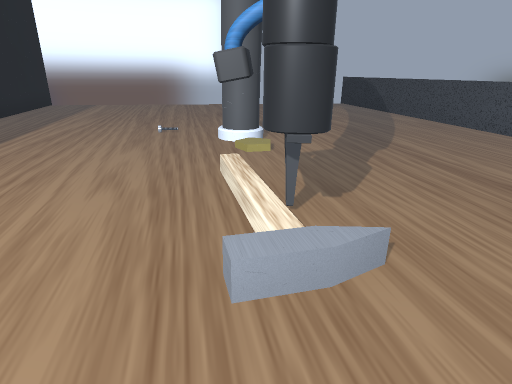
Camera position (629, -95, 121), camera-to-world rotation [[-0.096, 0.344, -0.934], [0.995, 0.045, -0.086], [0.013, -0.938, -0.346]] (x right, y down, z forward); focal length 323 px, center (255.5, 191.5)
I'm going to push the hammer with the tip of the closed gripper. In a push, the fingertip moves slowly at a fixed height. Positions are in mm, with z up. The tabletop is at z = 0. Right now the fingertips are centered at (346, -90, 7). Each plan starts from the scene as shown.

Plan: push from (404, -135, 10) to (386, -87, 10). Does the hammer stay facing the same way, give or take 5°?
No

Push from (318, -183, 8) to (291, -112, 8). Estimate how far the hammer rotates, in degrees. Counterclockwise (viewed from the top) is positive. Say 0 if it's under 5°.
-16

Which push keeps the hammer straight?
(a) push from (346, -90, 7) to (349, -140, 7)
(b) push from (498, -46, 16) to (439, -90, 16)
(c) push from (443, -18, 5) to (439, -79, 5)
(b)

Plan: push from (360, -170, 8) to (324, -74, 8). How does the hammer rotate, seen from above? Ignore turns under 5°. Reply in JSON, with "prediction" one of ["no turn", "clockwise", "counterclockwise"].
{"prediction": "clockwise"}

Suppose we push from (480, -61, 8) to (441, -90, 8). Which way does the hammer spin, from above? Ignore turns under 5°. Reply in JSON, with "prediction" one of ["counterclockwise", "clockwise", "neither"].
{"prediction": "neither"}

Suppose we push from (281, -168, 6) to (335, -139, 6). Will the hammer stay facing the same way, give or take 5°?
Yes

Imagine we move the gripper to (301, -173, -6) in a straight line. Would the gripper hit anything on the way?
Yes
